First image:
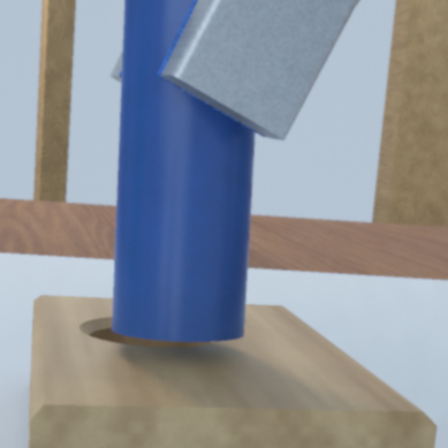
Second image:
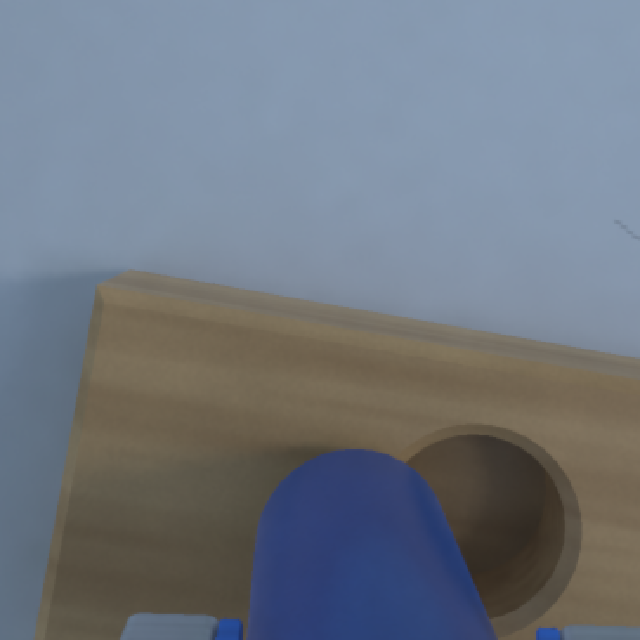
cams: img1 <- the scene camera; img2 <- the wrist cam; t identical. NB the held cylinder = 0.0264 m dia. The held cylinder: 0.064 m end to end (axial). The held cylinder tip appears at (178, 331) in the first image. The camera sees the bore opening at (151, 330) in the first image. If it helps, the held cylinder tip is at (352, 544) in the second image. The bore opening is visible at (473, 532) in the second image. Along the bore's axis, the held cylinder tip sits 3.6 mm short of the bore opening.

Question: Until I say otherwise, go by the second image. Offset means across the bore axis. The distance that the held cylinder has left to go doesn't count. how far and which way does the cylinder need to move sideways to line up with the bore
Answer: 16.9 mm right
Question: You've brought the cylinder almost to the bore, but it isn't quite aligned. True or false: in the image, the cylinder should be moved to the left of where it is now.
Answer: False
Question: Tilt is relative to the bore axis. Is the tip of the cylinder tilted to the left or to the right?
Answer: The tip is tilted to the left.
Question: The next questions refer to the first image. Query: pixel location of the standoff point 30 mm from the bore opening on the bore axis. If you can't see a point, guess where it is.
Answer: (160, 191)
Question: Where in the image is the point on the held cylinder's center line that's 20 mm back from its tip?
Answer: (182, 231)
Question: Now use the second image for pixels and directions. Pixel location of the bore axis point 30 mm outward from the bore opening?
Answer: (497, 624)
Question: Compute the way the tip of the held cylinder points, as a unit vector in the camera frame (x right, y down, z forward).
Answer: [-0.10, -0.01, 0.99]
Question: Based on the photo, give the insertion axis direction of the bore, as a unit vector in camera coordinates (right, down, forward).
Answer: [-0.03, -0.01, 1.00]
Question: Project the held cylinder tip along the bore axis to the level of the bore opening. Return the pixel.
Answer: (352, 535)
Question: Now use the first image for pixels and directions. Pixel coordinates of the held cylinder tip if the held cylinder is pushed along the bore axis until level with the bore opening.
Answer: (176, 349)
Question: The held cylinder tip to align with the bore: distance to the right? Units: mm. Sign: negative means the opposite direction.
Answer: -5.6
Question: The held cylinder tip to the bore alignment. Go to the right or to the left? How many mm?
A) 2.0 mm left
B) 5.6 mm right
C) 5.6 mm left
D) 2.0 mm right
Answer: C
